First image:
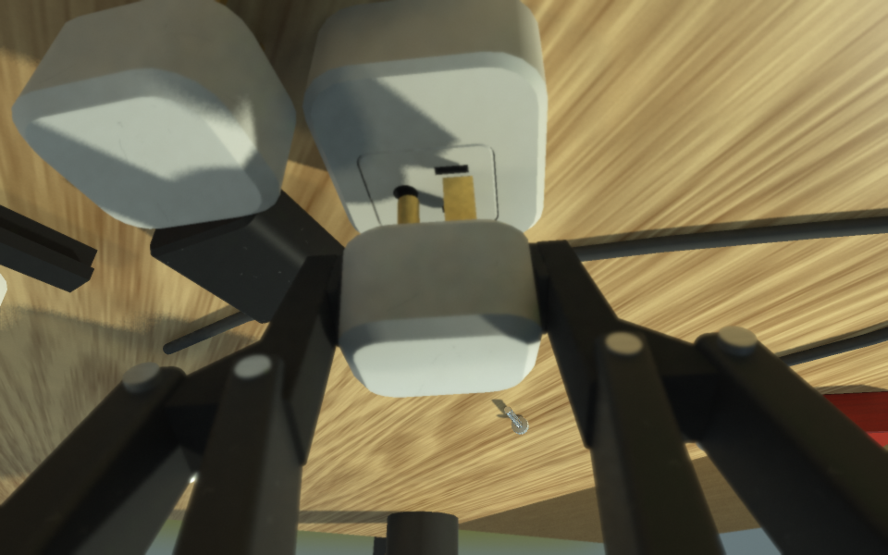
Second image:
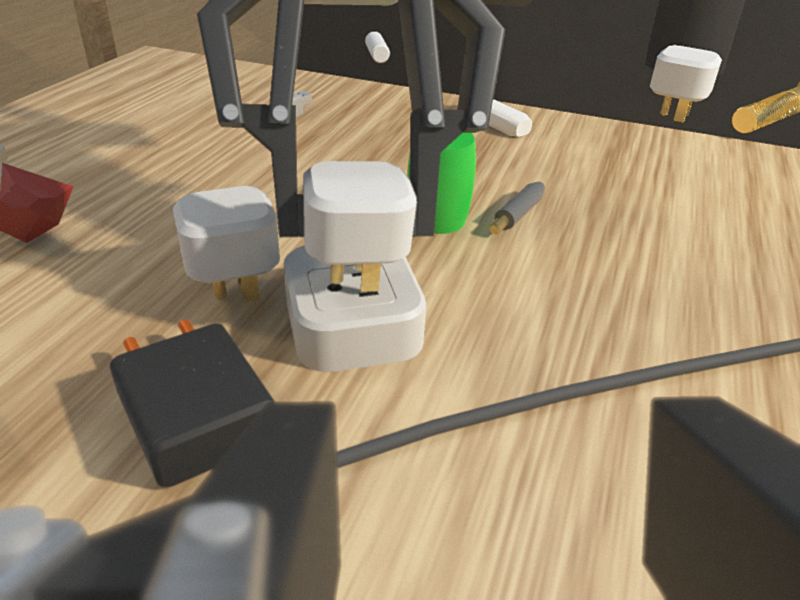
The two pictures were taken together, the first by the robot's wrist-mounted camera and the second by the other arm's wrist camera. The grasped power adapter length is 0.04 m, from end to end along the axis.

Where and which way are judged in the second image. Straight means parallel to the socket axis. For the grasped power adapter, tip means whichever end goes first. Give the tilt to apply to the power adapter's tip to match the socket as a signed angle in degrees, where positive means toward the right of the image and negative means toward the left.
+3.5°
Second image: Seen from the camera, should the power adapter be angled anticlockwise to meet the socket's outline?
Yes
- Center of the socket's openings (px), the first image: [431, 191]
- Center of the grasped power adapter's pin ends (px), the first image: [434, 198]
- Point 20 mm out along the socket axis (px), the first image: [429, 266]
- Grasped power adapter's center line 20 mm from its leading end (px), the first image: [438, 276]
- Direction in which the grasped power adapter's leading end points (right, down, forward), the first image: [-0.05, -0.86, 0.51]
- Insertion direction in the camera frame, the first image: [0.01, -0.85, 0.53]
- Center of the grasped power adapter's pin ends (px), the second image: [352, 280]
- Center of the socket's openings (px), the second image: [350, 285]
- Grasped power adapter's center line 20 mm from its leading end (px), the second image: [355, 233]
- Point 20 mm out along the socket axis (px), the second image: [350, 238]
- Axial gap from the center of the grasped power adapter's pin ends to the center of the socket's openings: 2.2 mm
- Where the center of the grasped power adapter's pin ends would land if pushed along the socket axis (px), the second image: [353, 285]
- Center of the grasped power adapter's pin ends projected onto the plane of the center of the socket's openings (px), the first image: [435, 191]
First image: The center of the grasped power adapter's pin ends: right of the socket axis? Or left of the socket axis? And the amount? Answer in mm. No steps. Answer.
0.8 mm right
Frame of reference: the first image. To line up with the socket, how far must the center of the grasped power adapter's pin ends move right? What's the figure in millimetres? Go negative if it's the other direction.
-0.8
